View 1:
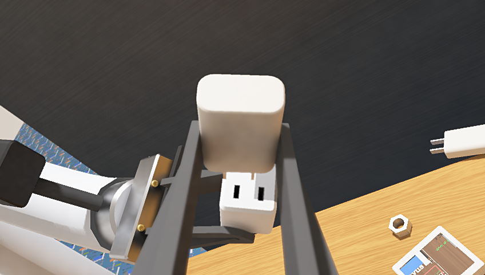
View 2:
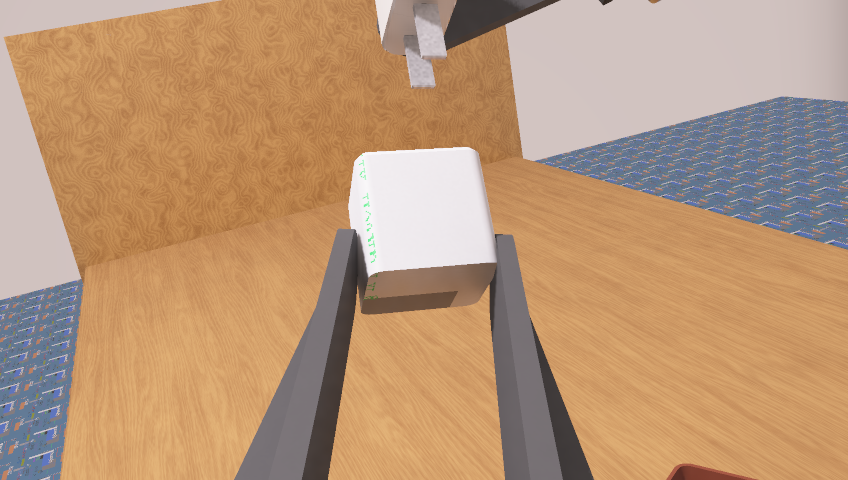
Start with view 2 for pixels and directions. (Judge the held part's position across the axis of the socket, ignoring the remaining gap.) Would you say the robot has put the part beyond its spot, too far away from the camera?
No
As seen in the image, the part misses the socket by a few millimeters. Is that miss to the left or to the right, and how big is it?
To the right, 4 mm
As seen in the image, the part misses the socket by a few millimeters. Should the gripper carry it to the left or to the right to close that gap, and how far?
To the left, 4 mm
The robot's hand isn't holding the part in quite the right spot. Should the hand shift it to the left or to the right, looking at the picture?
It should shift it to the left.
